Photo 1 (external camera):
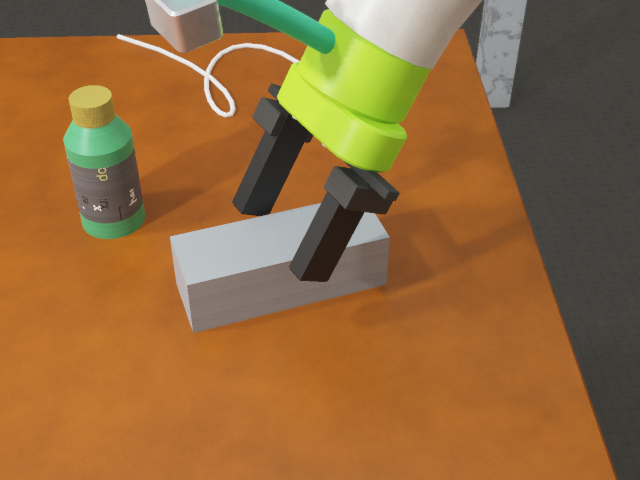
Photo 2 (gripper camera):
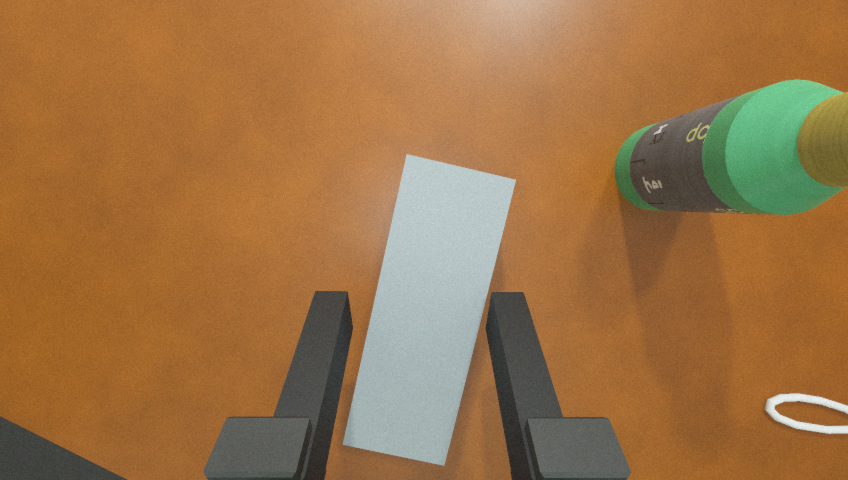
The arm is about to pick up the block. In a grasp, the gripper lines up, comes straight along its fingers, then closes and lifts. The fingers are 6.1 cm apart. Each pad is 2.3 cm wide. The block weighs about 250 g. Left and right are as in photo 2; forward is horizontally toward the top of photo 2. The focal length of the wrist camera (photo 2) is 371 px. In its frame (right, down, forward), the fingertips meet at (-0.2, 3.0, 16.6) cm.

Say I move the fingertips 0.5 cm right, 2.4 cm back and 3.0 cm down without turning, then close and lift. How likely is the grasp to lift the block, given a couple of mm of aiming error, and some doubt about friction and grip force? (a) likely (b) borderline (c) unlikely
c

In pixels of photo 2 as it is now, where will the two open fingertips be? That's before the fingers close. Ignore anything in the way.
(372, 336) and (486, 336)

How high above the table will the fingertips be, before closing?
1.2 cm

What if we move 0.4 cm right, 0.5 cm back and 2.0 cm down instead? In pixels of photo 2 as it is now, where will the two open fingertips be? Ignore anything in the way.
(366, 305) and (487, 306)

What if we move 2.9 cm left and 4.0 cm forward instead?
(282, 218) and (423, 219)

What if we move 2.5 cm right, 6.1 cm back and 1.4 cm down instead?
(409, 418) and (531, 419)

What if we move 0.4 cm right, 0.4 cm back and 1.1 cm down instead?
(363, 308) and (491, 309)

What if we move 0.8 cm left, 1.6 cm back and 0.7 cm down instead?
(337, 335) and (467, 336)

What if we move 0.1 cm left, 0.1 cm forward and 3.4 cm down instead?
(360, 288) and (474, 289)

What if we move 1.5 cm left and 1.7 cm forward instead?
(316, 269) and (454, 270)

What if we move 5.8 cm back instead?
(353, 430) and (485, 430)
